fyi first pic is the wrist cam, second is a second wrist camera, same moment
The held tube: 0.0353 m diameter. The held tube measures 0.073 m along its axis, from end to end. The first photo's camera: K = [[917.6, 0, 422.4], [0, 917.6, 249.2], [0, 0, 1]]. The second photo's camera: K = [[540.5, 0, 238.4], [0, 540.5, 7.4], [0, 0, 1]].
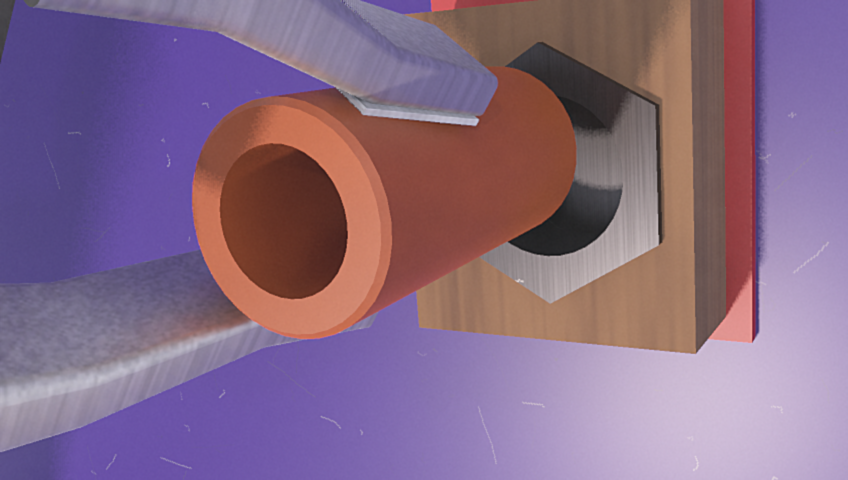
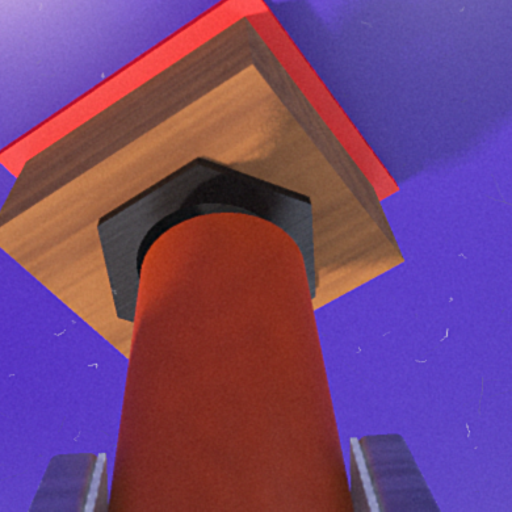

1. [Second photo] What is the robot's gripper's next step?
Move the held tube 3 mm to the left and 8 mm away from the viewer. Then slide it straight in.

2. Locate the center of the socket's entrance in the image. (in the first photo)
(543, 176)

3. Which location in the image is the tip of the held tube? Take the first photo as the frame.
(496, 151)

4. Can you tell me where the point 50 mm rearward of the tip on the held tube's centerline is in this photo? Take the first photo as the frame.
(369, 193)

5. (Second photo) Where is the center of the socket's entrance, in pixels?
(211, 263)

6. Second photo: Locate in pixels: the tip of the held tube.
(223, 277)

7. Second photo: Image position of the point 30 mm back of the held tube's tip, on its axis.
(228, 430)

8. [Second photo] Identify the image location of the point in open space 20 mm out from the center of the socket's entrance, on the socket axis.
(211, 340)

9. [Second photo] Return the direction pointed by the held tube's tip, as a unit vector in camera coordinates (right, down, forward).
[-0.05, -0.37, 0.93]

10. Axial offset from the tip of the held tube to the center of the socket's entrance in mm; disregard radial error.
12 mm

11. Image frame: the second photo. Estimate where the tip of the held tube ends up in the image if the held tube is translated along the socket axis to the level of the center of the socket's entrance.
(222, 235)

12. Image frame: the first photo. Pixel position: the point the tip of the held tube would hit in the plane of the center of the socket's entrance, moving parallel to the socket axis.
(520, 144)

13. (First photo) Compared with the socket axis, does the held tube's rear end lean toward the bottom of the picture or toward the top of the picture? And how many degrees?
Down, 1 degree
